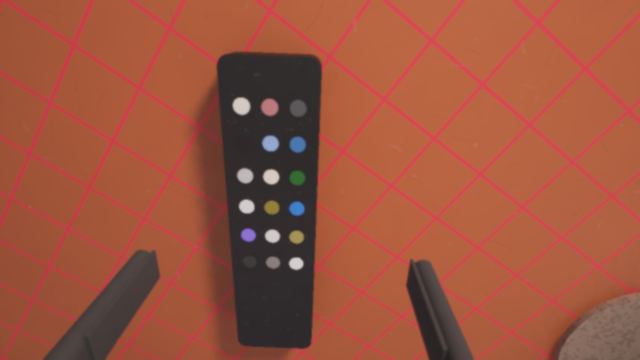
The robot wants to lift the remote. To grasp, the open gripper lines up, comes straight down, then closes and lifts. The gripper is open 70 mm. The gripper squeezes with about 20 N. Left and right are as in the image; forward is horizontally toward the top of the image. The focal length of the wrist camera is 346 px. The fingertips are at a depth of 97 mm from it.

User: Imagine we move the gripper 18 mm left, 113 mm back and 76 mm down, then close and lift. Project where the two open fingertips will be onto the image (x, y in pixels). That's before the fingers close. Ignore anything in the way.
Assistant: (219, 337) and (333, 341)

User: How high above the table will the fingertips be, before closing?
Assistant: 8 mm

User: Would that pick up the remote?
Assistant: No.

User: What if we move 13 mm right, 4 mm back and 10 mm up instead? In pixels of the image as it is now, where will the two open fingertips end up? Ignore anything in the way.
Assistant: (193, 300) and (463, 310)

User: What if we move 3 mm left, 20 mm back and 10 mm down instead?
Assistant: (173, 295) and (385, 302)
